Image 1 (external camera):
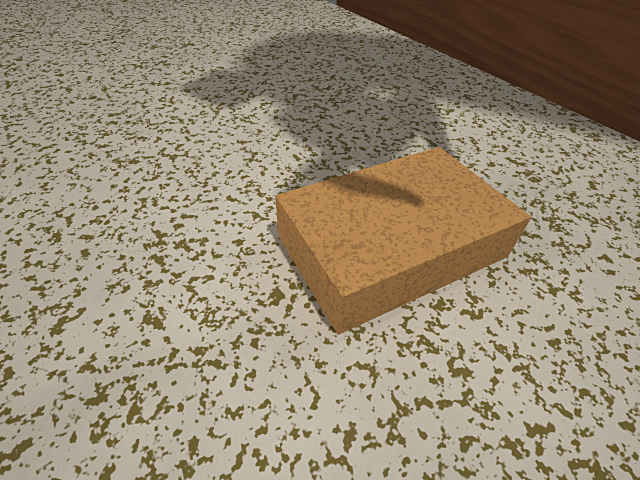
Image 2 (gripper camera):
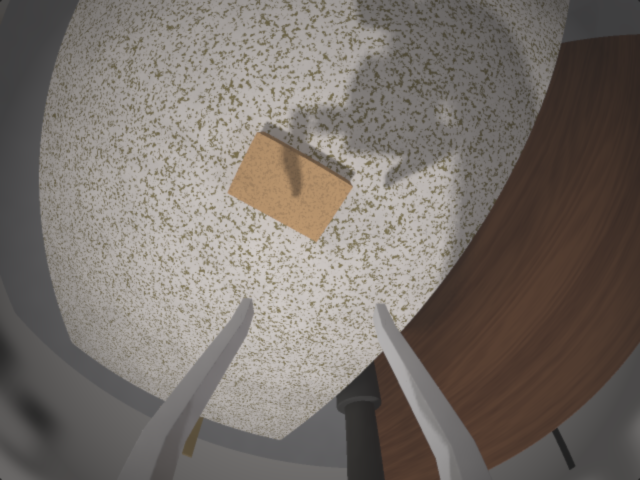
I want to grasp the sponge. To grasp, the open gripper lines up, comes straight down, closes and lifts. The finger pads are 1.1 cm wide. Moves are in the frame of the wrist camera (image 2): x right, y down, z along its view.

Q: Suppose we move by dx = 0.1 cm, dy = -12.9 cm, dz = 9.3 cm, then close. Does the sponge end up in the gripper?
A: No

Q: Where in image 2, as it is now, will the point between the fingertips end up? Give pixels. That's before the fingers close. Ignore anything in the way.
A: (316, 146)
